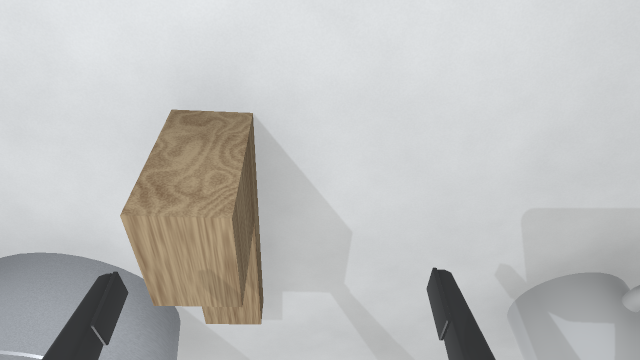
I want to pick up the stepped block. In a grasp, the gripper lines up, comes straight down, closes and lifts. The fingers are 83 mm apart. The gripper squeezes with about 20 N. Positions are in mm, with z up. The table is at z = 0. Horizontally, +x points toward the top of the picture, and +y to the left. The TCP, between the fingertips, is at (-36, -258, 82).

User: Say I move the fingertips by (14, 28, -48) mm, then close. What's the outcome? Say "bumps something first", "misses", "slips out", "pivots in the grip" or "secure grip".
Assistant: misses

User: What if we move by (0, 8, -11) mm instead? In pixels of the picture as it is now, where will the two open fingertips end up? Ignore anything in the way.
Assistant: (110, 251) and (395, 248)

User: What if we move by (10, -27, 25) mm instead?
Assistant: (196, 352) and (589, 346)

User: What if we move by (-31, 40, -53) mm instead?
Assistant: (94, 218) and (294, 216)
